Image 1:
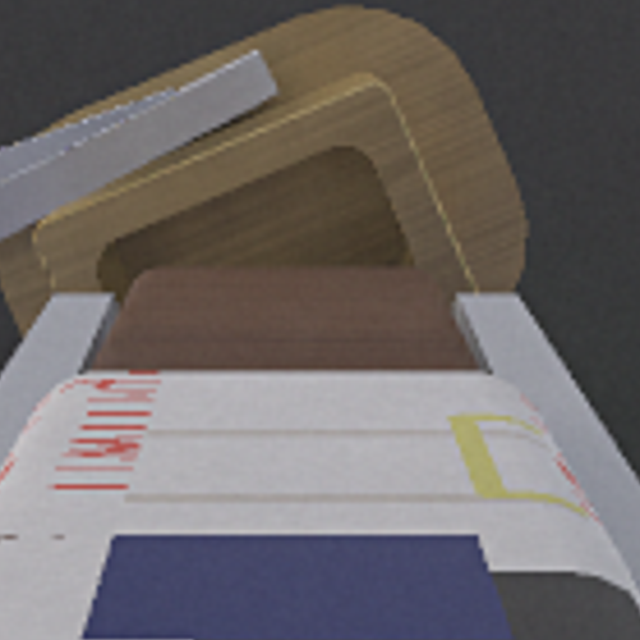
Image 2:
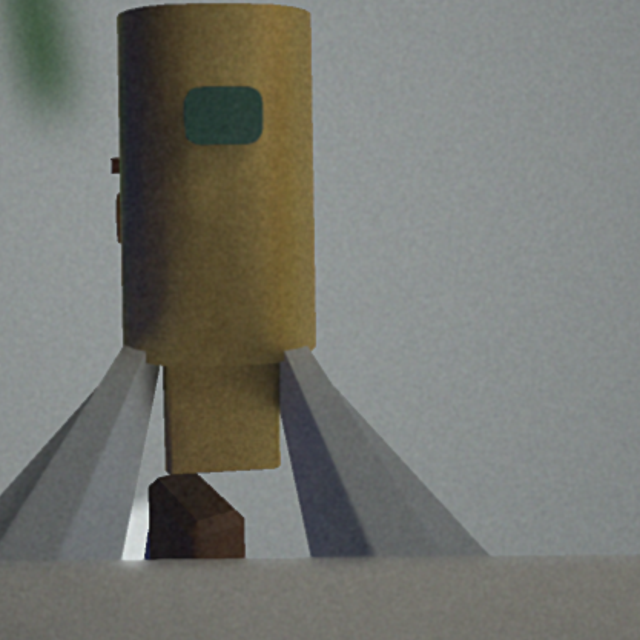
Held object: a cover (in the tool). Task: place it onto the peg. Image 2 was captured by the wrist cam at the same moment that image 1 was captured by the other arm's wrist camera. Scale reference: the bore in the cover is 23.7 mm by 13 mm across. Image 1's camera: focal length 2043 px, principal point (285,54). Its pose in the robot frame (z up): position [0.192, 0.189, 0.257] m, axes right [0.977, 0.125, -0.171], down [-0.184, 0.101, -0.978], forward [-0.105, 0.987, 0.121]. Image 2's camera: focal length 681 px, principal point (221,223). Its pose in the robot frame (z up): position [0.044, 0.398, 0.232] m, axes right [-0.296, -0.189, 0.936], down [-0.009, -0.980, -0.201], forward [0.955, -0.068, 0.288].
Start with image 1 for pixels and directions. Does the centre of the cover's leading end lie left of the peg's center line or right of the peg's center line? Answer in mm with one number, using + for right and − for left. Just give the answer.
-2
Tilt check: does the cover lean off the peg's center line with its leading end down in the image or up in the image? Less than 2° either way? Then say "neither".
neither
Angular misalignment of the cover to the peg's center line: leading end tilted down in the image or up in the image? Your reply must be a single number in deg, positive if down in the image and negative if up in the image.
-0.5
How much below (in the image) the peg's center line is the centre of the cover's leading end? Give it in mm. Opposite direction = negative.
-4
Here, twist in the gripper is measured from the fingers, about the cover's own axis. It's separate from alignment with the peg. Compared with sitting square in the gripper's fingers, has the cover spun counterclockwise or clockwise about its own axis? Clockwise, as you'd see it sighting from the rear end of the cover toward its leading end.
counterclockwise
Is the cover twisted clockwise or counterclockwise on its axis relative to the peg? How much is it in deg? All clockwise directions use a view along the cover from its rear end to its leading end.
clockwise, 23.2°
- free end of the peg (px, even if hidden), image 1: (285,343)
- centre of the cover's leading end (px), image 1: (255,267)
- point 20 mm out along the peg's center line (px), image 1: (285,300)
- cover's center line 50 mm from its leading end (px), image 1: (262,203)
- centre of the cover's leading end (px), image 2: (216,434)
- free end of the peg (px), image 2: (194,493)
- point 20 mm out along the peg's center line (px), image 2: (192,394)
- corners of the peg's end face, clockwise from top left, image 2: (157,477), (191,468), (234,509), (197,521)
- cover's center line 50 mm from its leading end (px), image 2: (212,174)
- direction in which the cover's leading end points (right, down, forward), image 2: [0.02, 0.99, 0.12]
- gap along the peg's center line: 12 mm
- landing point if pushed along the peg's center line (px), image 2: (217,493)
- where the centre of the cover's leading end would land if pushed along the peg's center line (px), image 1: (253,291)
